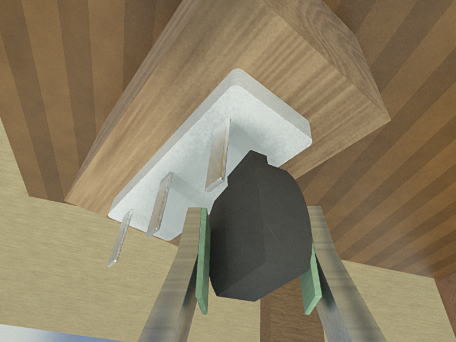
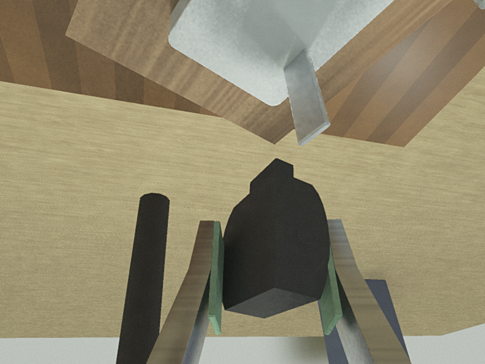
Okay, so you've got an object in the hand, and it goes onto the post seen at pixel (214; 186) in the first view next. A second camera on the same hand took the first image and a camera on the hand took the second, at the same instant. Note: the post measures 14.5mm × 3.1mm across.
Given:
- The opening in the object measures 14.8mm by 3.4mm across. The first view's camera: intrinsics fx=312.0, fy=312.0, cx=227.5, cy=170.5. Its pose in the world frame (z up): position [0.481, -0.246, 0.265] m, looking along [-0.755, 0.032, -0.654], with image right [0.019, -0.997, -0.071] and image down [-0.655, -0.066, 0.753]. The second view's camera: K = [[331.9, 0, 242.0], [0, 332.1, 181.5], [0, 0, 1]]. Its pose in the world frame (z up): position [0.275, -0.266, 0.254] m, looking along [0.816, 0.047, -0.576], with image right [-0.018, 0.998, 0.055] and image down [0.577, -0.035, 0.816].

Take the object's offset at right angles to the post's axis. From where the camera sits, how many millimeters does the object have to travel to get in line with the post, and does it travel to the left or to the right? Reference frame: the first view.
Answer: 14 mm, to the left
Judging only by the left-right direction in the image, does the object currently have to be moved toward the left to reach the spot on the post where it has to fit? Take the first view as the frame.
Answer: Yes
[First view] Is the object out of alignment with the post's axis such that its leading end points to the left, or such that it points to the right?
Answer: left
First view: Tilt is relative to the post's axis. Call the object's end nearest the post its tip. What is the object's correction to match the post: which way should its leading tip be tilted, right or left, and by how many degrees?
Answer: Right, 6.7 degrees
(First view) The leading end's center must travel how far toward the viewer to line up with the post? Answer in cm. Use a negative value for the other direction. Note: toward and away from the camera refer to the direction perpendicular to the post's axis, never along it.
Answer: -1.9
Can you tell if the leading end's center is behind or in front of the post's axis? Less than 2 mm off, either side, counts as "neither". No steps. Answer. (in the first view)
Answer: in front
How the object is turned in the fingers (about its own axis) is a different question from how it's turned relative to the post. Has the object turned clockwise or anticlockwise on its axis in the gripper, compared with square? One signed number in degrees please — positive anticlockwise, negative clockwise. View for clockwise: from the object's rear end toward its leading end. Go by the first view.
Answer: -31.2
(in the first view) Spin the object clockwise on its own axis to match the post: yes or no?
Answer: yes
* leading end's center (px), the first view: [246, 166]
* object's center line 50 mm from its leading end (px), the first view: [259, 281]
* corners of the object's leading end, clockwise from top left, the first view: [250, 149], [267, 155], [242, 182], [226, 176]
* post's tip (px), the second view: [314, 135]
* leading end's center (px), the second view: [270, 173]
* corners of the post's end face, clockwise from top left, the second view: [299, 144], [326, 124], [329, 126], [302, 146]
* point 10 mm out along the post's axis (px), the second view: [319, 157]
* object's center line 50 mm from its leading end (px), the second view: [268, 302]
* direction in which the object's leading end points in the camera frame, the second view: [0.06, -0.81, 0.58]
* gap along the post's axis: 0.3 cm
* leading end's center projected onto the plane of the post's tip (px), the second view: [270, 168]
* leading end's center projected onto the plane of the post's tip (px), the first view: [246, 162]
